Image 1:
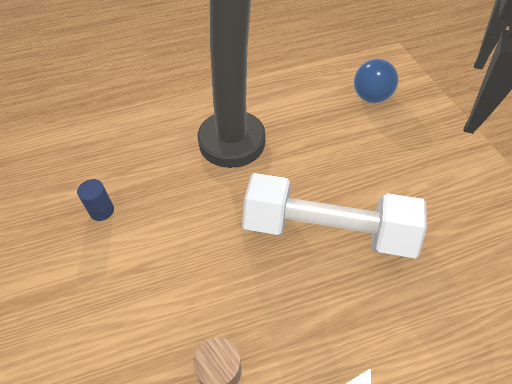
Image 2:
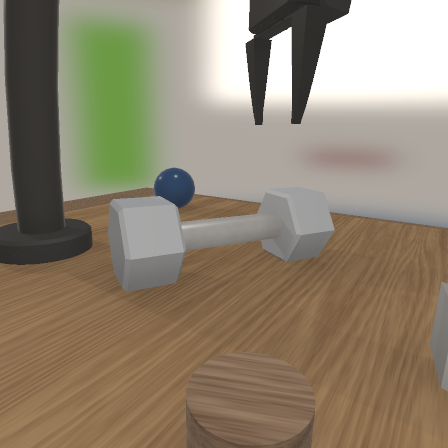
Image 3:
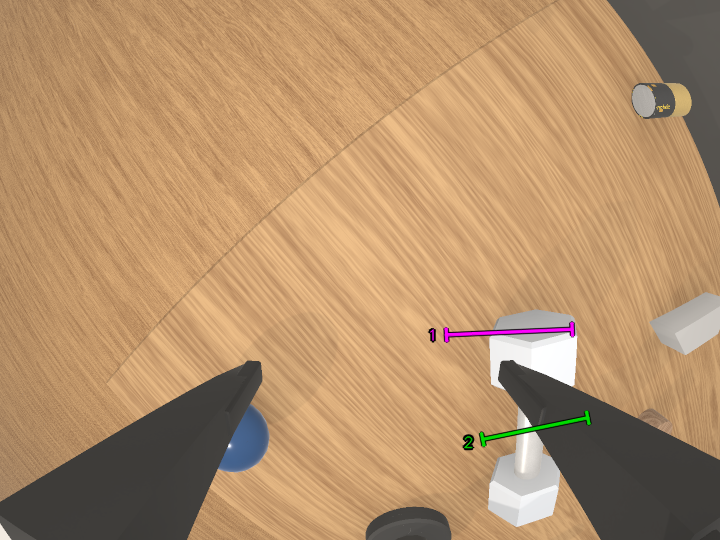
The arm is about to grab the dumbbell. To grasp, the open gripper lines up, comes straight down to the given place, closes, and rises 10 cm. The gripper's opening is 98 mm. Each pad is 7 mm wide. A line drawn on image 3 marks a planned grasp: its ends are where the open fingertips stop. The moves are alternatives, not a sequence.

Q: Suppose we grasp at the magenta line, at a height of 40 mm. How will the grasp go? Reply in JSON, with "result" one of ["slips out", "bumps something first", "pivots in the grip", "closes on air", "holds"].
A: {"result": "bumps something first"}

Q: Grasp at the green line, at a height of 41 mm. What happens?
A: It slips out of the fingers as they lift.

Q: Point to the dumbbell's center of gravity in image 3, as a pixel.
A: [531, 428]
